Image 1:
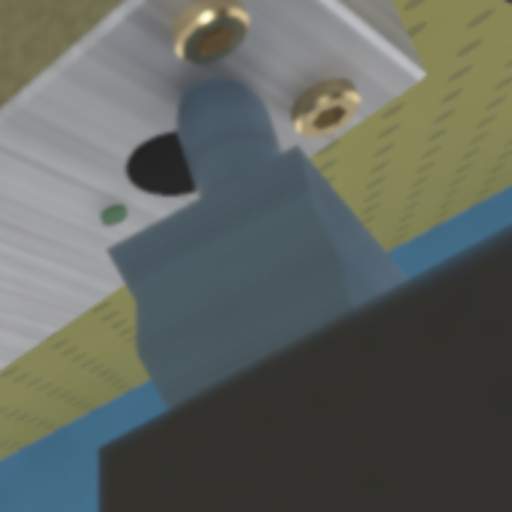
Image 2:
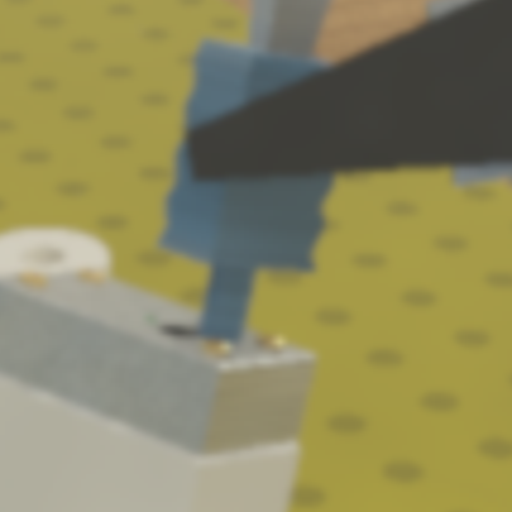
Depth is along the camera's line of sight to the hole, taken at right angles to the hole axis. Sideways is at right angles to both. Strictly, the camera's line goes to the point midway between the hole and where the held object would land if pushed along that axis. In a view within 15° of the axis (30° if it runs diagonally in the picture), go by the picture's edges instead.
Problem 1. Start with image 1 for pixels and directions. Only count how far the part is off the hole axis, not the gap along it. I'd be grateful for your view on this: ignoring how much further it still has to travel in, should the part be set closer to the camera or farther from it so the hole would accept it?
farther

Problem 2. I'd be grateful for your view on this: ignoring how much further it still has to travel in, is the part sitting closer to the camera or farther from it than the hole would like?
closer

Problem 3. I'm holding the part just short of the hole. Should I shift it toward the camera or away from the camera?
I should shift it away from the camera.

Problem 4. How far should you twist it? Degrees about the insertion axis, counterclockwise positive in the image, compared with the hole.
+9.9

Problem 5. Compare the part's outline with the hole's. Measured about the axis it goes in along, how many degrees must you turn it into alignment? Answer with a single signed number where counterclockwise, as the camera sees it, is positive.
+9.9 degrees

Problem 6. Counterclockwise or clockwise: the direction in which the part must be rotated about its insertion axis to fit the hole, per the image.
counterclockwise

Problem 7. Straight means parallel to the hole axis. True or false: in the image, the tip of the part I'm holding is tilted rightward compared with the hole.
True

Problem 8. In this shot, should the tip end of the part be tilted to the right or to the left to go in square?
It should be tilted to the left.

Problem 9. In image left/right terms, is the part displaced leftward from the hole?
No

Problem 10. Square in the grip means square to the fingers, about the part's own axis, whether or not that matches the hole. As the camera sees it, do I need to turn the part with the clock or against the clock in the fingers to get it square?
against
